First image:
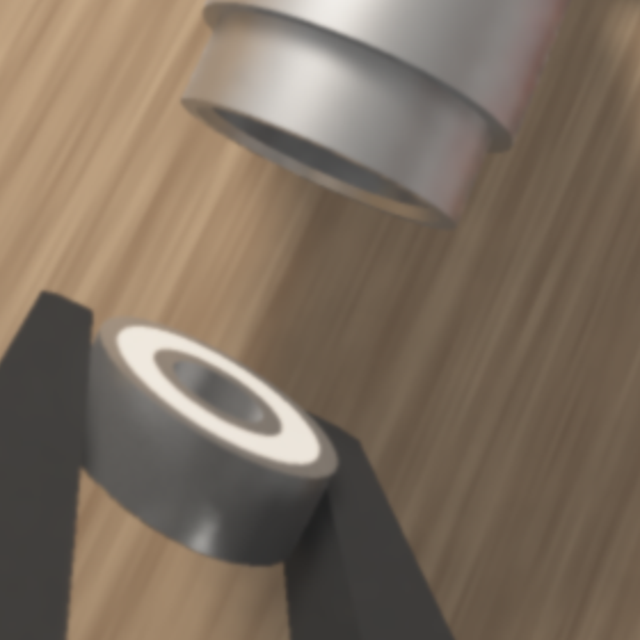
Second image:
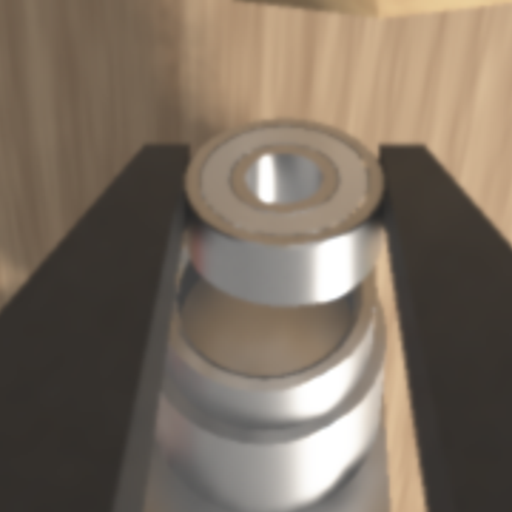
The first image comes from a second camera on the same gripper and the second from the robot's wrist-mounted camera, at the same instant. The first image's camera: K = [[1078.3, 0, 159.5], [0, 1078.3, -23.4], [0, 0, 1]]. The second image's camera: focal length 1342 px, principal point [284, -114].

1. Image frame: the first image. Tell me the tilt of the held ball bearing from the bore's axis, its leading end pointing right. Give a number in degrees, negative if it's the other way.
4

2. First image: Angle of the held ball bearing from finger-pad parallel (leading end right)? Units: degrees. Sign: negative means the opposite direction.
0

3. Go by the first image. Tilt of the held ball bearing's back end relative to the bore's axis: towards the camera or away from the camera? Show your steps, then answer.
If it were straight, the held ball bearing would be seen about 95° from end-on
It's seen about 107° from end-on
Its back end leans 107 - 95 = 12° away from the camera, so its leading end points towards the camera
Final answer: away

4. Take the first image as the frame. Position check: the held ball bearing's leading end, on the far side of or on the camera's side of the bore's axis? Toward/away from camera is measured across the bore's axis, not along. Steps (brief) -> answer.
The first image: leading end at [217, 390], bore at [313, 164]
The second image: leading end at [284, 234], bore at [265, 289]
Let g be the gap along the axis, d the offset away from the first image's camera, and s the offset to the right in the first image
s ≈ 0.3 mm
In the first image it looks 21.4 mm out along the axis: 0.99 g + 0.13 d = 21.4
In the second image it looks 6.3 mm out along the axis: 0.55 g + 0.79 d - 0.27 s = 6.3
Solving: g = 22.6 mm, d = -7.7 mm
Final answer: camera's side
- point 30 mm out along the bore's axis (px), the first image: [184, 458]
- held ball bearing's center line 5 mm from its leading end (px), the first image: [191, 441]
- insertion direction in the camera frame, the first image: [0.43, -0.87, 0.22]
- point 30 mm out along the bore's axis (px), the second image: [265, 143]
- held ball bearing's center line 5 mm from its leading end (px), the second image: [284, 200]
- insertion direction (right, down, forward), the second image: [-0.01, 0.77, 0.64]
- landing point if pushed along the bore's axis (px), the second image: [283, 340]
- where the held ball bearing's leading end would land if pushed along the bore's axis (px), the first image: [320, 155]
